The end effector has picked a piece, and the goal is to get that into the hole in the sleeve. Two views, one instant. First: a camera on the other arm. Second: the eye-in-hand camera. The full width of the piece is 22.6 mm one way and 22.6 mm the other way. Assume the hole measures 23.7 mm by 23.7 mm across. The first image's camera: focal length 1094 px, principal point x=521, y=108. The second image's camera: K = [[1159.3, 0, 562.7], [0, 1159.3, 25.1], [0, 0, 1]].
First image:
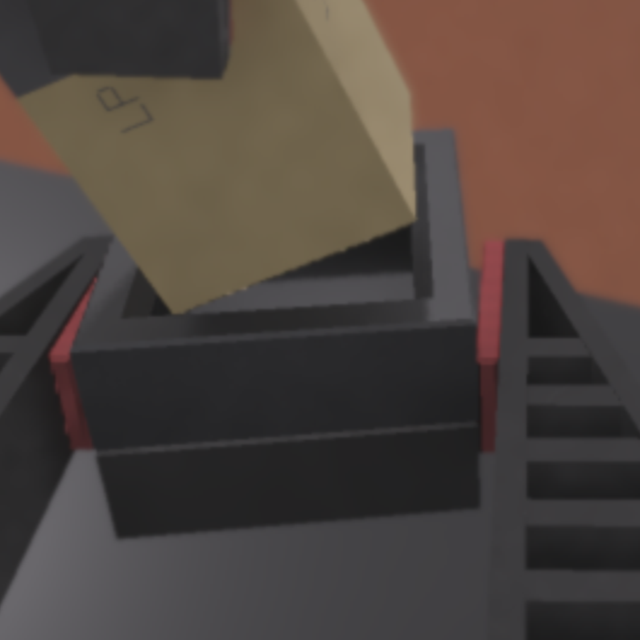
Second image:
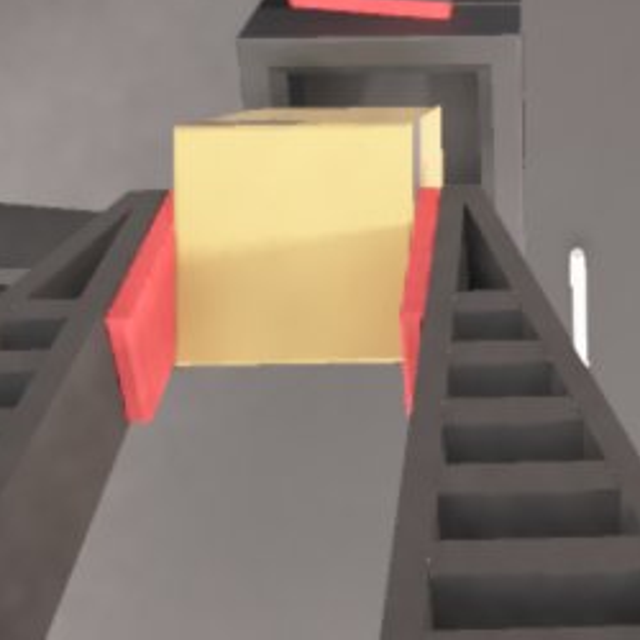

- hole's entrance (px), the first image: x=290, y=220
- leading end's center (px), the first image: x=304, y=197
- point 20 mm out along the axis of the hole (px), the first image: x=269, y=37
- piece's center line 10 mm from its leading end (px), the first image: x=253, y=113
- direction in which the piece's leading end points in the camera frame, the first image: [0.36, 0.80, 0.49]
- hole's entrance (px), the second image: x=386, y=165
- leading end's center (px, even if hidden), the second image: x=349, y=200
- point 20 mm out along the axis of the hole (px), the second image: x=364, y=249
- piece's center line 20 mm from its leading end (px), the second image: x=317, y=225
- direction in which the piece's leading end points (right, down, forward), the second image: [-0.02, 0.02, 1.00]
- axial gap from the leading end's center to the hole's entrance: 5.2 mm
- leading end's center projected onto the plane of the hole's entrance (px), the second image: x=355, y=180
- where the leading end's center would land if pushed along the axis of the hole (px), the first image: x=309, y=242

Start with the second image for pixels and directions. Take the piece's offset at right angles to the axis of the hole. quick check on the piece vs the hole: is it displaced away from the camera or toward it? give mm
away from the camera, 3.1 mm

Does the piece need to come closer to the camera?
Yes.

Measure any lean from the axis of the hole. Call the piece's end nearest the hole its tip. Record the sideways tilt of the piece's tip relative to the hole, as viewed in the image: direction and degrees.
Right, 6°

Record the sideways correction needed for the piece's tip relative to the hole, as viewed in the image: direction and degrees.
Left, 6°

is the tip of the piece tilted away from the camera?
yes

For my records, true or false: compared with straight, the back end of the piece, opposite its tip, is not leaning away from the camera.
True

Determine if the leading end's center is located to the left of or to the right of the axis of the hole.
left

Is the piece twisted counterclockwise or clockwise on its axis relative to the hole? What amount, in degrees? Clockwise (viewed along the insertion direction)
0 deg
